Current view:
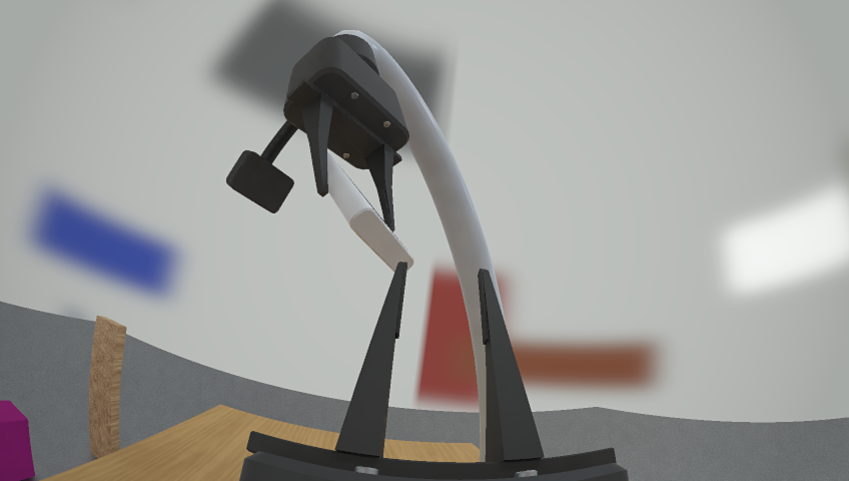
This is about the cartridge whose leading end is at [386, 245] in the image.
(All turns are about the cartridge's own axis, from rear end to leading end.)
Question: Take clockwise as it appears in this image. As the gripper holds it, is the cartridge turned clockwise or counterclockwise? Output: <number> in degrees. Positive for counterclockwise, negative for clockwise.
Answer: -15
